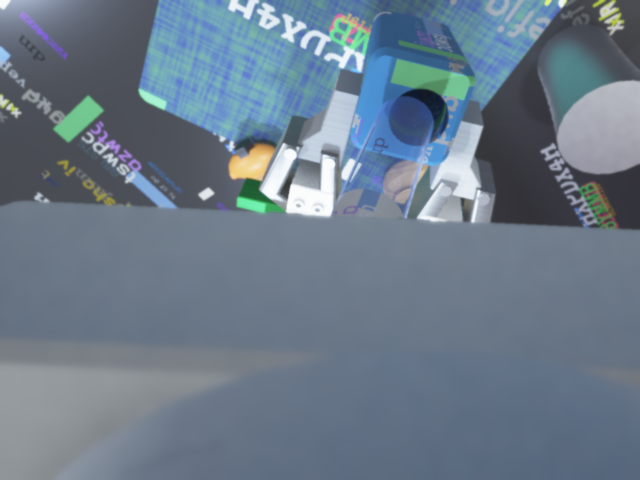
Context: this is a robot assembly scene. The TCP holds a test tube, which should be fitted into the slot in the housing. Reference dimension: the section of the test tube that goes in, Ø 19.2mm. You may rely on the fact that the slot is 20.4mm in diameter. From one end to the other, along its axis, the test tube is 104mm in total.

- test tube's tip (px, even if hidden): (405, 121)
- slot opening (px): (418, 118)
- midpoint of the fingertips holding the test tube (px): (347, 250)
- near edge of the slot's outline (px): (415, 89)
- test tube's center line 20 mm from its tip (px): (392, 153)
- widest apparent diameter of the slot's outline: 61 px
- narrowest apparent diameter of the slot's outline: 56 px
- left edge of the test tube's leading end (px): (380, 122)
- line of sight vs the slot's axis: 20°
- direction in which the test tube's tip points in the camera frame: [0.31, -0.66, 0.69]
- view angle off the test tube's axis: 31°
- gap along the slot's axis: 5 mm
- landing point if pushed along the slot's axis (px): (404, 116)
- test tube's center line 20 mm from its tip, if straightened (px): (407, 143)
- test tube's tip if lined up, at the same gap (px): (419, 123)
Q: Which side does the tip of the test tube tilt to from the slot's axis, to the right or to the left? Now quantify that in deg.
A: 14° right
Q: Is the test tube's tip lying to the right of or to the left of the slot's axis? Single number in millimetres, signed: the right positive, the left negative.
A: -5
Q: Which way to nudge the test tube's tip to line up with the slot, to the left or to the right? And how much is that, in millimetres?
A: 5 mm right
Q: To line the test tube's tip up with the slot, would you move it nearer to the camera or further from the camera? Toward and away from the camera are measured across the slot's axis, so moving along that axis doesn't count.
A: further
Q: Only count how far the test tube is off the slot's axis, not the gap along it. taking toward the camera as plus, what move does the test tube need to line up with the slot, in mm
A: -1 mm
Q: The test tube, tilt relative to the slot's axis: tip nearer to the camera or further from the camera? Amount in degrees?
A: 8° nearer
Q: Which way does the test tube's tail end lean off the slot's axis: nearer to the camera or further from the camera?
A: further
